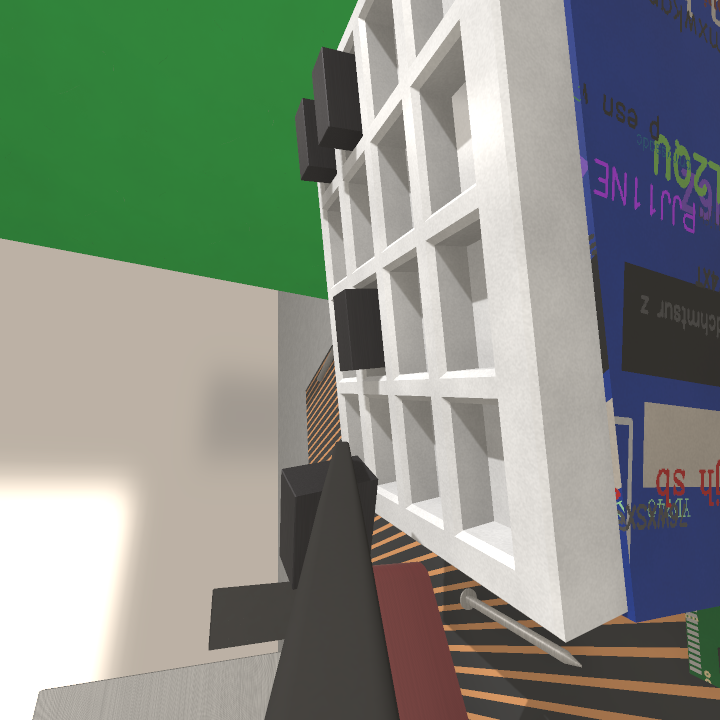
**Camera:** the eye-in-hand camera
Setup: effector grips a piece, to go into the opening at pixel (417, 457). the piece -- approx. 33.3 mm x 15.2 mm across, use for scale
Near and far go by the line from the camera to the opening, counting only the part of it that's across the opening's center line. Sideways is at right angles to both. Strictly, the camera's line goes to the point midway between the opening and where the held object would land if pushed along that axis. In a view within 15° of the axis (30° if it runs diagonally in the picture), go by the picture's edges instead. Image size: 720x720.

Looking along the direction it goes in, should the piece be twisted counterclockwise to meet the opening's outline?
Yes.
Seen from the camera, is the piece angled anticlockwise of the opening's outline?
No
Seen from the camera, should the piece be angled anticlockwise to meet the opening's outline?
Yes
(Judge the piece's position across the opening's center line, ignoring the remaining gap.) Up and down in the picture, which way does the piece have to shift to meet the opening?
Up
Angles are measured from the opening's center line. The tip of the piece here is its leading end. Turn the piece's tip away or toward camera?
toward
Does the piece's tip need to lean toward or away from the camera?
It needs to lean toward the camera.
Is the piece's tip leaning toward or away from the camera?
It's leaning away from the camera.
